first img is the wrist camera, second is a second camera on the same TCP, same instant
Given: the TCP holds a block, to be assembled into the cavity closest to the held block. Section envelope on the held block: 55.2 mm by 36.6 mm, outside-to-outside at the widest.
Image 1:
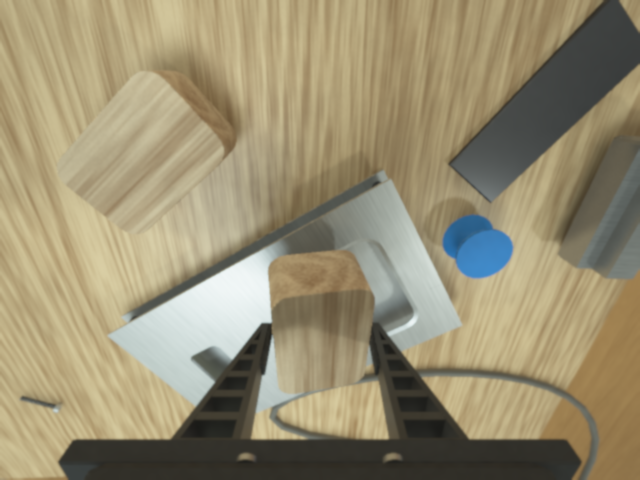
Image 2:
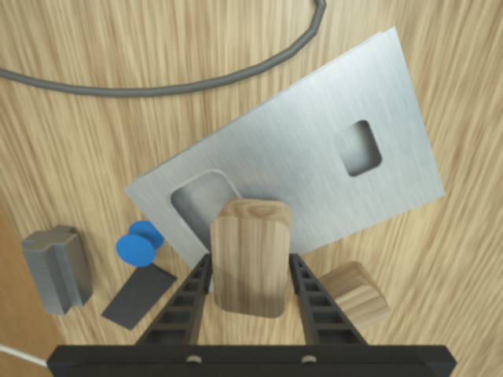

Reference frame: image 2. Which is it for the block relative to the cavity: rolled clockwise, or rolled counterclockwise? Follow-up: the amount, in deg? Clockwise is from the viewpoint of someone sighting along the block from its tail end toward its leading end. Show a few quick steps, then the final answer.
Across its leading end, its midline runs from (225, 241) to (289, 248)
Matched to the cavity, that would run from (230, 255) to (285, 233)
So it's rolled about 30° clockwise
Answer: clockwise, 30 degrees
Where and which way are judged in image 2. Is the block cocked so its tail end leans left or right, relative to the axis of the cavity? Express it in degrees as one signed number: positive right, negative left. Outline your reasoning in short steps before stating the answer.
Leading end at (256, 244)
20 mm back along its center line: (250, 266)
If it were straight, that would be at (255, 269)
The difference has a component of 6.3 px left
At about 2.02 px/mm, that's 6.3 / 2.02 = 3.1 mm
Its tail end leans asin(3.1 / 20) = 9° that way, so its leading end points right
Answer: -9
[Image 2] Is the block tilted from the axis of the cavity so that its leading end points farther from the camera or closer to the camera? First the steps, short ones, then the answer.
Leading end at (256, 244)
20 mm back along its center line: (250, 266)
If it were straight, that would be at (255, 269)
The difference has a component of 2.1 px closer to the camera
At about 1.57 px/mm, that's 2.1 / 1.57 = 1.3 mm
Its tail end leans asin(1.3 / 20) = 4° that way, so its leading end points farther from the camera
Answer: farther
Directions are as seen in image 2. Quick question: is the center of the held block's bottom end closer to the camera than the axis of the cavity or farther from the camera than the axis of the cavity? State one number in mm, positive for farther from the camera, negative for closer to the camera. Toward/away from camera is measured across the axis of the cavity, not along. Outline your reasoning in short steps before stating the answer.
Image 2: leading end at (256, 244), cavity at (217, 220)
Image 1: leading end at (313, 303), cavity at (362, 298)
Let g be the gap along the axis, d the offset away from image 2's camera, and s the offset to the right in image 2
s ≈ 25.1 mm
In image 2 it looks 6.9 mm out along the axis: 0.55 g + 0.82 d - 0.12 s = 6.9
In image 1 it looks -2.6 mm out along the axis: 0.63 g - 0.71 d - 0.32 s = -2.6
Solving: g = 12.7 mm, d = 3.6 mm
Answer: 3.6
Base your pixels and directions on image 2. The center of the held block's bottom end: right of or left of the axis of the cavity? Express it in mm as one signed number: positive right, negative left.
25.1
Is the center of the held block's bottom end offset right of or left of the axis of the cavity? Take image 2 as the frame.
right
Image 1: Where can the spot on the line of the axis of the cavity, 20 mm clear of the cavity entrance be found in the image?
(369, 327)
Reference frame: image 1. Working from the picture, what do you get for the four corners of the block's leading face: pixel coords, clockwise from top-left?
(266, 256), (358, 247), (349, 339), (275, 350)
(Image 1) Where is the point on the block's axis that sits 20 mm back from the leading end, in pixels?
(321, 339)
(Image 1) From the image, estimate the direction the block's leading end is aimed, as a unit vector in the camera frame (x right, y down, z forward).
[-0.18, -0.54, 0.82]
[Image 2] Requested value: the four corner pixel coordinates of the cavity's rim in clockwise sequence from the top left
(163, 197), (217, 167), (267, 241), (217, 263)
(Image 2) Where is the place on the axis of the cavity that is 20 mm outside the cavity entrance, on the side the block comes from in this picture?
(211, 240)
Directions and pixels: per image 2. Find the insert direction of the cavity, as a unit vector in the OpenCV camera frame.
[0.04, -0.42, 0.91]
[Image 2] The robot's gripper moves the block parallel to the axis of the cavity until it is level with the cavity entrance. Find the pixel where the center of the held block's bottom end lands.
(257, 231)
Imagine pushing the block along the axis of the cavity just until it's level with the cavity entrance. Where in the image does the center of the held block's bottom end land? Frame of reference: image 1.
(312, 286)
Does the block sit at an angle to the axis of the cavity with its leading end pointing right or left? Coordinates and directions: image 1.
left
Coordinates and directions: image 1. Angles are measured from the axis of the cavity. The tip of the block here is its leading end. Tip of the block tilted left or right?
Left
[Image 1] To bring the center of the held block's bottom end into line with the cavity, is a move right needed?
yes
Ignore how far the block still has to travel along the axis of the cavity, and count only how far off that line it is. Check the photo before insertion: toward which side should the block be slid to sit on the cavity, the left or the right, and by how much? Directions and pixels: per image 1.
The right, 22.8 mm
